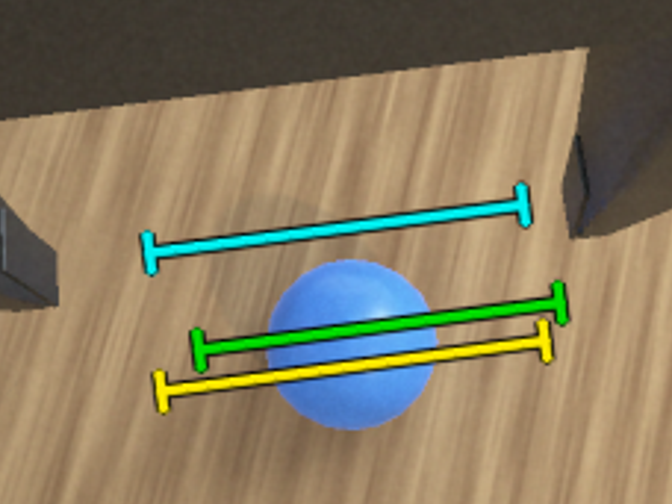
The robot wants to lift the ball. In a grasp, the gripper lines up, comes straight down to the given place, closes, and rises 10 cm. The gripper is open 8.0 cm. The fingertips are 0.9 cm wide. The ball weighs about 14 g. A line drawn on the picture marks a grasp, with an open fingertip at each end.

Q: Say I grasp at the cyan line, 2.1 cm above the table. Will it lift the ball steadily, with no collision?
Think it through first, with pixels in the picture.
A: Open fingertips: (149, 253) and (523, 204)
Way in: clear.
Between the pads: nothing. They close 0.3 cm to the side of it.
Answer: No.
